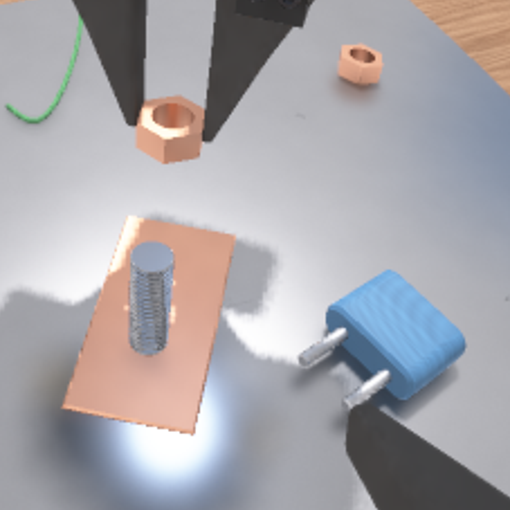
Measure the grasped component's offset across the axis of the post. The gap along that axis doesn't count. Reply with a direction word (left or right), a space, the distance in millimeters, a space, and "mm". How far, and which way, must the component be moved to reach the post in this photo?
left 3.2 mm
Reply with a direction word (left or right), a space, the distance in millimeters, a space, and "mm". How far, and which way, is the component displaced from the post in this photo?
right 3.2 mm
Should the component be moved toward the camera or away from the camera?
toward the camera
